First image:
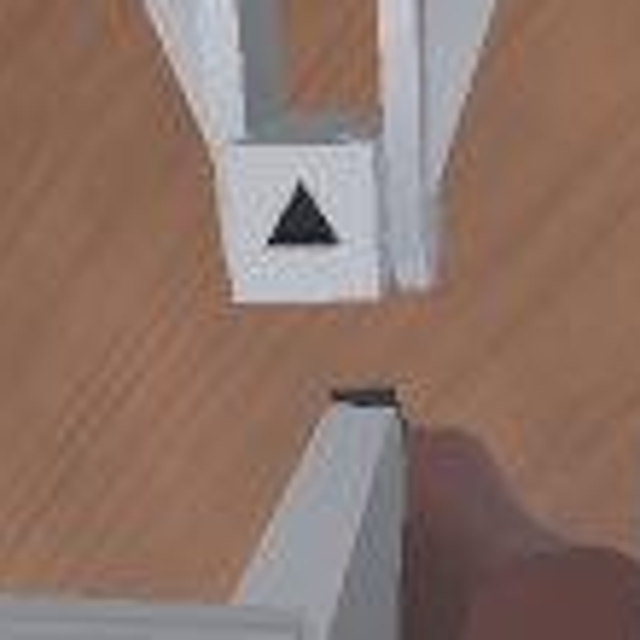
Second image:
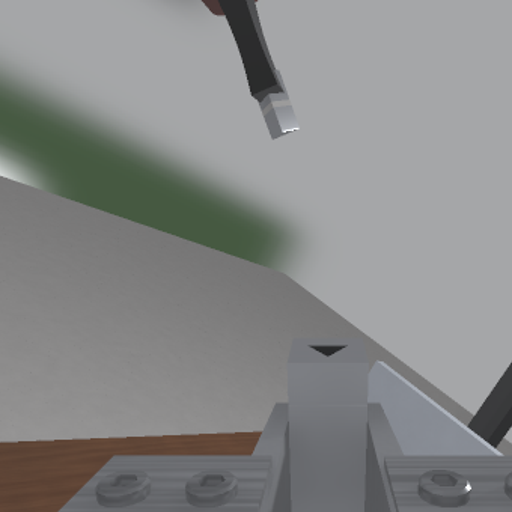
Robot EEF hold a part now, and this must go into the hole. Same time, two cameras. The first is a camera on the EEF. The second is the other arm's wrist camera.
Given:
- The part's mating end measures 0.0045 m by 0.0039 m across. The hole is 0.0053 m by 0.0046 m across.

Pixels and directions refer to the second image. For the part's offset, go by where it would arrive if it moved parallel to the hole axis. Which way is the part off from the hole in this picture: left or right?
left
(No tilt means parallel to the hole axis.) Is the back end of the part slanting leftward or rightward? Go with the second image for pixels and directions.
It slants leftward.
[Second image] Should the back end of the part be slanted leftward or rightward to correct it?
It should be slanted rightward.
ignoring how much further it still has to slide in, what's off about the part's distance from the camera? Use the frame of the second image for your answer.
it's too far
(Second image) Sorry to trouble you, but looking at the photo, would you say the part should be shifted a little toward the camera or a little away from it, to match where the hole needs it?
toward
